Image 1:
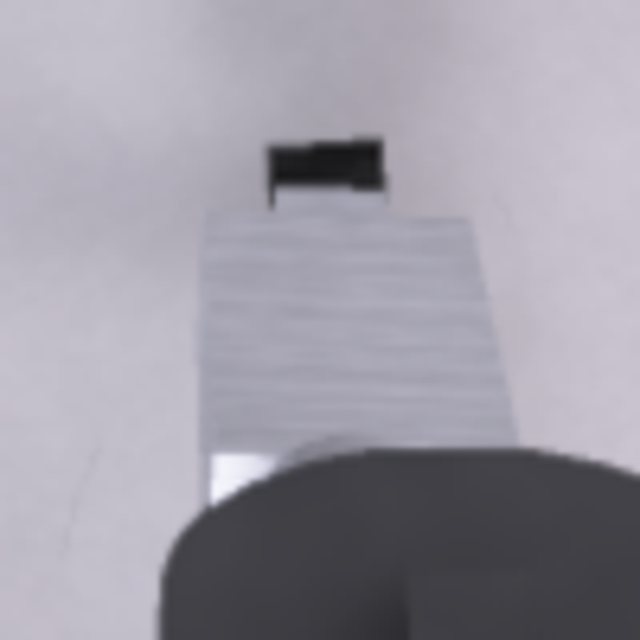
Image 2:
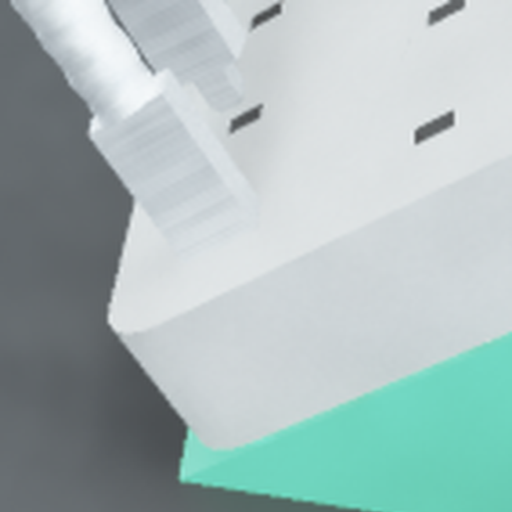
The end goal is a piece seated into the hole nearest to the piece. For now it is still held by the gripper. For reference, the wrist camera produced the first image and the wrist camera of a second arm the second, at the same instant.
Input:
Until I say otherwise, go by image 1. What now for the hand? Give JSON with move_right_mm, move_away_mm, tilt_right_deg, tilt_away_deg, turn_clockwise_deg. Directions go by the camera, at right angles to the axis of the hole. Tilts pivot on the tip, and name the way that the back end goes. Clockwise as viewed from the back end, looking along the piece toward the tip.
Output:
{"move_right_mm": 0.1, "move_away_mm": -0.2, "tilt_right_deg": -1, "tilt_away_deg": 0, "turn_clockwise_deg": -7}
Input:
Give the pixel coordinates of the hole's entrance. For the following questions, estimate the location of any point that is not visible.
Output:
(326, 183)
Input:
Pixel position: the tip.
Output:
(325, 214)
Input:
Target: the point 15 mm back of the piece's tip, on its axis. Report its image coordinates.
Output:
(347, 392)
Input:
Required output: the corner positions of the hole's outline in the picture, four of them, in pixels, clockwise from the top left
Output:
(263, 145), (383, 137), (388, 220), (270, 229)
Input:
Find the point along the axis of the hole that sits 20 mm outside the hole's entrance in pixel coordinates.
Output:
(342, 420)
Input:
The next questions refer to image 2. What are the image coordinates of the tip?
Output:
(232, 103)
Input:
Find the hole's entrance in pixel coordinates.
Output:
(245, 118)
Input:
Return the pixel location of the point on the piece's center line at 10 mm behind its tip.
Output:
(188, 35)
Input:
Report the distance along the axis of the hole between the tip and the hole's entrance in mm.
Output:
2.6 mm
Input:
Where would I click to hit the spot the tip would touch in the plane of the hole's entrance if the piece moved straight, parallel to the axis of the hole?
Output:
(244, 120)
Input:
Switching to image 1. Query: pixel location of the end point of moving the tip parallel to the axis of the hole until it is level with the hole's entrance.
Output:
(323, 187)
